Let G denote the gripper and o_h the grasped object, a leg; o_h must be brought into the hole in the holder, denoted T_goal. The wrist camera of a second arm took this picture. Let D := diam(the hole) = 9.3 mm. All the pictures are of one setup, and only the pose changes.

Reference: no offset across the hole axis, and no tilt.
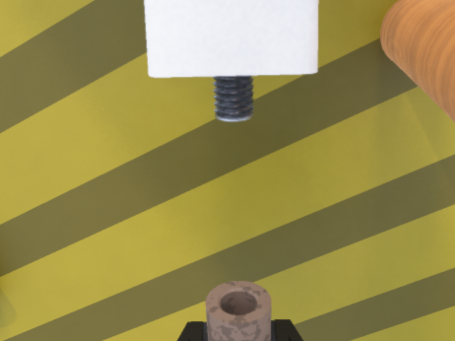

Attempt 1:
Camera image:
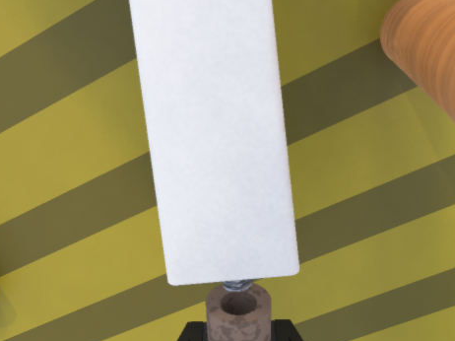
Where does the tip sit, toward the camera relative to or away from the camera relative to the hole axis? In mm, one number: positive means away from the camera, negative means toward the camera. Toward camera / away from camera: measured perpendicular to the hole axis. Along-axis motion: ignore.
-0.2
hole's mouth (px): [238, 301]
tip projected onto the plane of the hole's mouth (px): [238, 301]
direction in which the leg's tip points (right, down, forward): [0.10, 0.86, 0.50]

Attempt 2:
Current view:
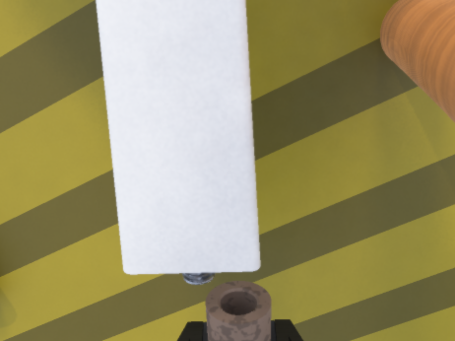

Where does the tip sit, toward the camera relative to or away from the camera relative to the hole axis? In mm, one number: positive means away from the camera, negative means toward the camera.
-1.3
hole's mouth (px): [238, 301]
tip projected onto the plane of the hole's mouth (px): [201, 306]
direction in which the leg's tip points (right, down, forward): [0.02, 0.86, 0.52]

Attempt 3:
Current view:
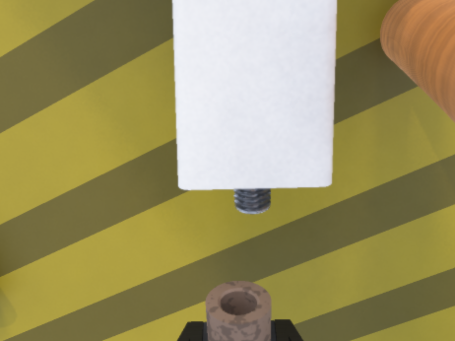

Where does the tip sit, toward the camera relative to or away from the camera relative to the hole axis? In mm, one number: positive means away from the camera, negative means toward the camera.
-2.3
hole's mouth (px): [238, 301]
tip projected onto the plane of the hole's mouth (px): [252, 307]
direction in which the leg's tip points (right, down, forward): [0.02, 0.86, 0.52]
